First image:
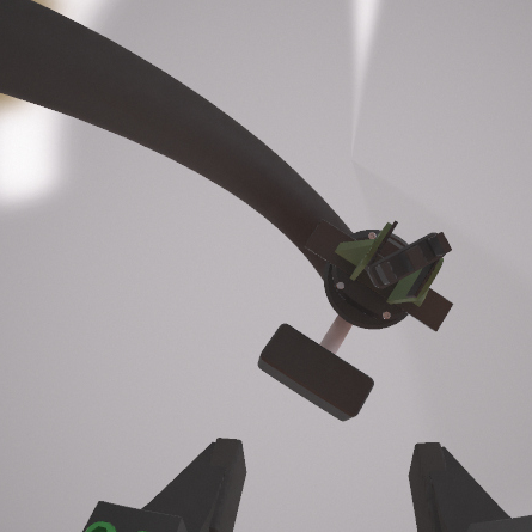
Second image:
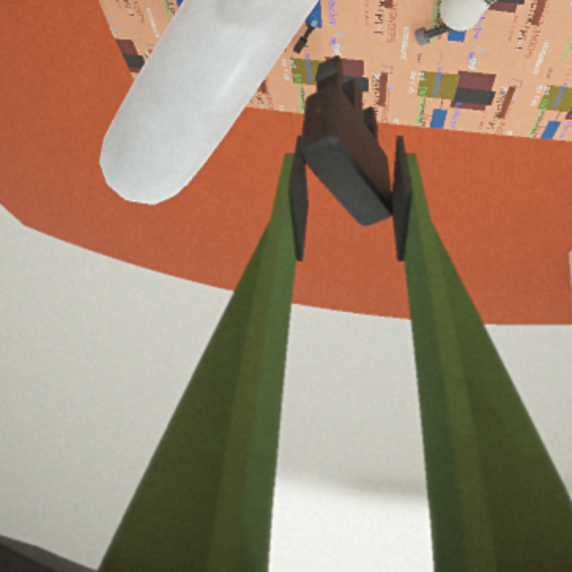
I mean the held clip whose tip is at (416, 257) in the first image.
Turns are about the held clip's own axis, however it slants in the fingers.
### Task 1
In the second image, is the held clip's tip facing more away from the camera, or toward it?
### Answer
away
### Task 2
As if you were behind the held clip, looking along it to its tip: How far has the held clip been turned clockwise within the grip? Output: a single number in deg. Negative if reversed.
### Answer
-30
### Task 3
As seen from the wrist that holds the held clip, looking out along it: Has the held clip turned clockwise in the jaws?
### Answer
no
